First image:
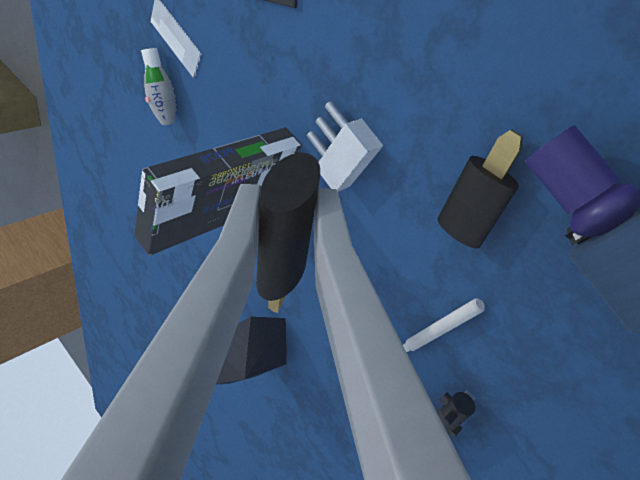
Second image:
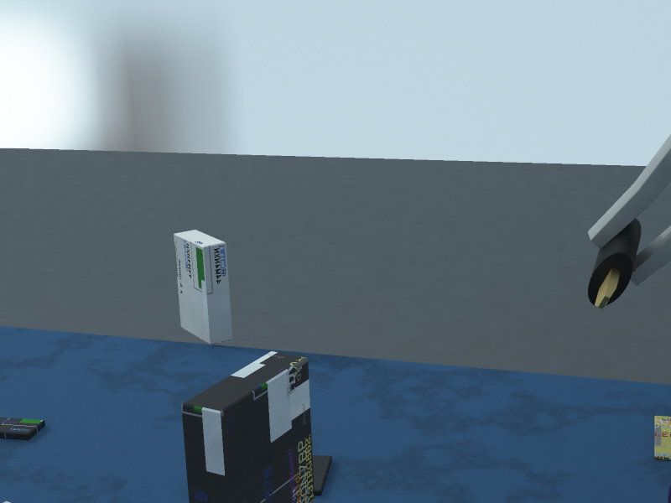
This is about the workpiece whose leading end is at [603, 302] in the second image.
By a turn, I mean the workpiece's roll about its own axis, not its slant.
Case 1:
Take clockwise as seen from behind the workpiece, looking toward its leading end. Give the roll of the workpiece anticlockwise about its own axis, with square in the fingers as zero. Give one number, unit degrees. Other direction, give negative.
-20
